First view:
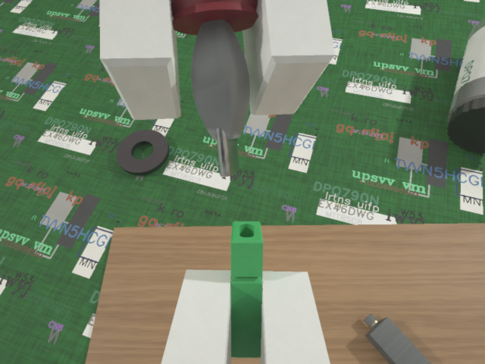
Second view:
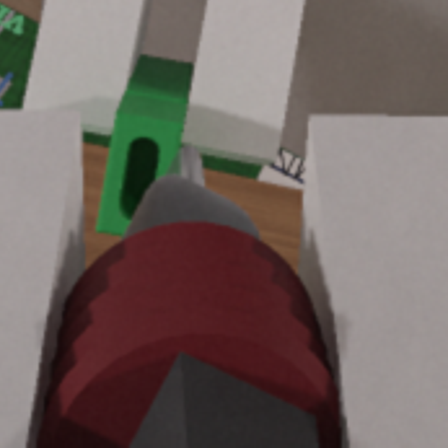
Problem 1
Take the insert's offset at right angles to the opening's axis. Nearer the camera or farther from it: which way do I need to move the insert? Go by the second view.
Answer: Farther from it.
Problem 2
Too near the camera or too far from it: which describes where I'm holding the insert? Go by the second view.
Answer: Too near the camera.
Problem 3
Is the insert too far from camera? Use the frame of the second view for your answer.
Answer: No
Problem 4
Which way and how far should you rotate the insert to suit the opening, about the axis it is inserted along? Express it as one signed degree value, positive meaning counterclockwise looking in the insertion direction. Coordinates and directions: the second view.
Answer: +18°
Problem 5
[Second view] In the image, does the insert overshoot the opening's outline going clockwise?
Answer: Yes.
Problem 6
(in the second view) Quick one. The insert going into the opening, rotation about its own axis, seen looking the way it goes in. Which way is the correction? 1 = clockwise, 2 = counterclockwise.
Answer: 2
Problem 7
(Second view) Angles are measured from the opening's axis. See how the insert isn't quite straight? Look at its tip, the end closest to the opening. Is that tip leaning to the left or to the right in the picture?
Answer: Left
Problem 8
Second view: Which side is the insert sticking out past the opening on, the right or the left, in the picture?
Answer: right
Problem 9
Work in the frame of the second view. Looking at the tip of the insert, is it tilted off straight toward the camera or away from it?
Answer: Toward
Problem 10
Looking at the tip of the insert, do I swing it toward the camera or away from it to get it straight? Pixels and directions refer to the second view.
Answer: Away
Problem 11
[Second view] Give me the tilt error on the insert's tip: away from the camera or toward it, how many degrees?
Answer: Toward the camera, 2°
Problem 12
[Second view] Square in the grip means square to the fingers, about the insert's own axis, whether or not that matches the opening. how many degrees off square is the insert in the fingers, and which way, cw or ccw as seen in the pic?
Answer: 27° cw
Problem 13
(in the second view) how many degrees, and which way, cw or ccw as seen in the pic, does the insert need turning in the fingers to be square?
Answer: 27° ccw
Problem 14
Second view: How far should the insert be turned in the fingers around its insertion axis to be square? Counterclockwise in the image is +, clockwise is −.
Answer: 27°
